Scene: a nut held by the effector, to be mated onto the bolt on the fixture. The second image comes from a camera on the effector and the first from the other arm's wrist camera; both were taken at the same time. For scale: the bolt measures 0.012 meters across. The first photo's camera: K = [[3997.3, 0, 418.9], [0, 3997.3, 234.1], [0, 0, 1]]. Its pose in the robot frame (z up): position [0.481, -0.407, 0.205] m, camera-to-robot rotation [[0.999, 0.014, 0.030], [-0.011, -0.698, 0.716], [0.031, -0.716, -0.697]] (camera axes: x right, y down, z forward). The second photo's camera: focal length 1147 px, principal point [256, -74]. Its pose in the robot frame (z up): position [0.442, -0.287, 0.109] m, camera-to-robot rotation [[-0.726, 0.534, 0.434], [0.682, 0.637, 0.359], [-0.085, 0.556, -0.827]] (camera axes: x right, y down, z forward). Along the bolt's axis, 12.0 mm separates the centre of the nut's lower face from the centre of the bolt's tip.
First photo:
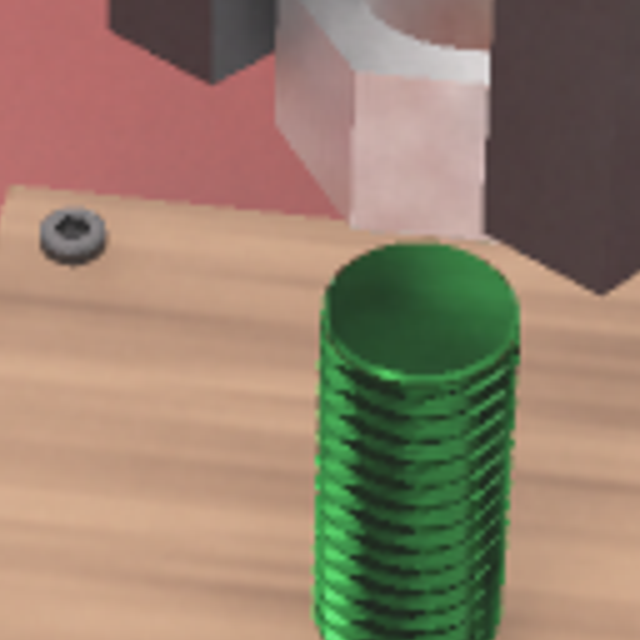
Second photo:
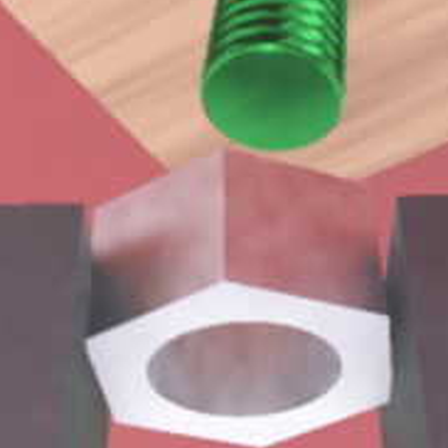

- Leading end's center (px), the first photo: [471, 146]
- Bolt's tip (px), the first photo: [420, 307]
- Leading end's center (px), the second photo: [241, 238]
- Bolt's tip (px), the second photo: [271, 102]
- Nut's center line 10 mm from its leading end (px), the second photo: [244, 369]
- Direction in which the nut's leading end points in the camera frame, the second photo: [-0.03, -0.66, 0.75]
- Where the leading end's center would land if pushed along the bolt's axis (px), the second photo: [255, 122]
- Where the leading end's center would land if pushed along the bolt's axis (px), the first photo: [463, 298]
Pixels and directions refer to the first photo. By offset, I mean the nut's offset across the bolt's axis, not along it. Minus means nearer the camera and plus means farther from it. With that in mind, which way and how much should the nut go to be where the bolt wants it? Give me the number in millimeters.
-0.9 mm
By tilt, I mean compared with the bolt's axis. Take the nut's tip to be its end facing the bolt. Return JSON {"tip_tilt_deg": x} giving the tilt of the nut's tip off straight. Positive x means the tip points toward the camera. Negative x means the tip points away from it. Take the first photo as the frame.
{"tip_tilt_deg": 10}
